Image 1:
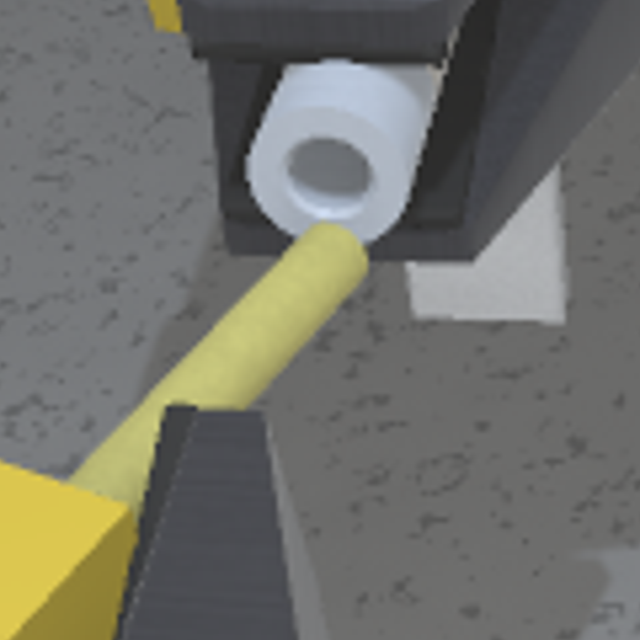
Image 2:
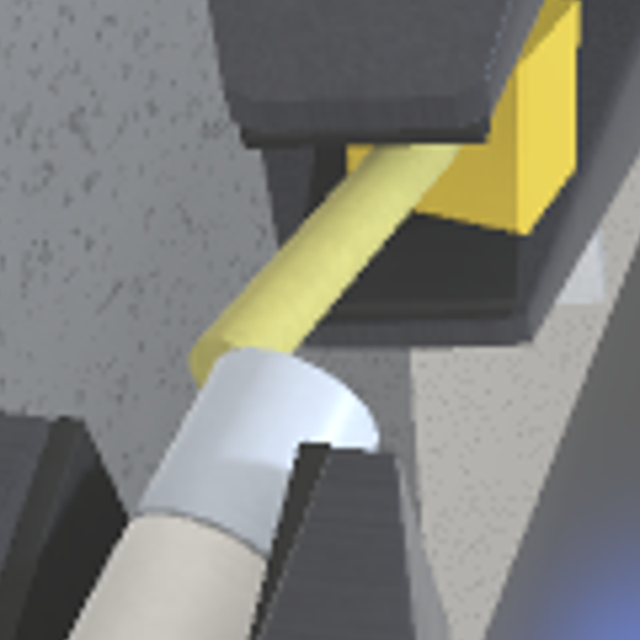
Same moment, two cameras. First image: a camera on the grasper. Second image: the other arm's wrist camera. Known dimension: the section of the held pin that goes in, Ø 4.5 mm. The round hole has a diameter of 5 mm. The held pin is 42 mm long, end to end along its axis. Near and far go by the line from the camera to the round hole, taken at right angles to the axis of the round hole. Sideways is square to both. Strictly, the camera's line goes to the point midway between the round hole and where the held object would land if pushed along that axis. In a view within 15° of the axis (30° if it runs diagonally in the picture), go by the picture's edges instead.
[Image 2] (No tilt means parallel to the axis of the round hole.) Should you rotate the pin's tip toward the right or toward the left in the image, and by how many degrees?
Toward the right, 8°

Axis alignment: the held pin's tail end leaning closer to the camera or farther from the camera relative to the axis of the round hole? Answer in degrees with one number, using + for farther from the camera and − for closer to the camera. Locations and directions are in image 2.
17

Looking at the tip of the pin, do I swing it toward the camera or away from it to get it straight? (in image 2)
Away
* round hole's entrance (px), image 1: (327, 178)
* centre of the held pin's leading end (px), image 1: (335, 254)
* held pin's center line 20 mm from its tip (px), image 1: (159, 444)
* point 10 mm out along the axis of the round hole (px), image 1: (294, 270)
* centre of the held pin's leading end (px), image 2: (223, 372)
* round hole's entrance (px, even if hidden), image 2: (295, 407)
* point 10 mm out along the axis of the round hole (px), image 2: (364, 273)
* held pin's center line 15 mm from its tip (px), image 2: (334, 244)
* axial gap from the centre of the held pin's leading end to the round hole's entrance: 0.9 mm
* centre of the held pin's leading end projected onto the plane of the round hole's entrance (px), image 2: (217, 384)
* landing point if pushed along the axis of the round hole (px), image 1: (338, 246)

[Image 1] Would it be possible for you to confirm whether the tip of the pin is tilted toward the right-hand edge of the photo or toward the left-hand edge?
It is tilted toward the right-hand edge.

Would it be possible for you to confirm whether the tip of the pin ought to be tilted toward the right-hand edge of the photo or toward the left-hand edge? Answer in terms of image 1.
It ought to be tilted toward the left-hand edge.

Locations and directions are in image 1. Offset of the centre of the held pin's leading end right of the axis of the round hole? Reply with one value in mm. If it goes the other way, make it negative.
2.0

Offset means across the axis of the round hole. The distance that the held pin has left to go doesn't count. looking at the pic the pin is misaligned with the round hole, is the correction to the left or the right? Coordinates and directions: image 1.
to the left
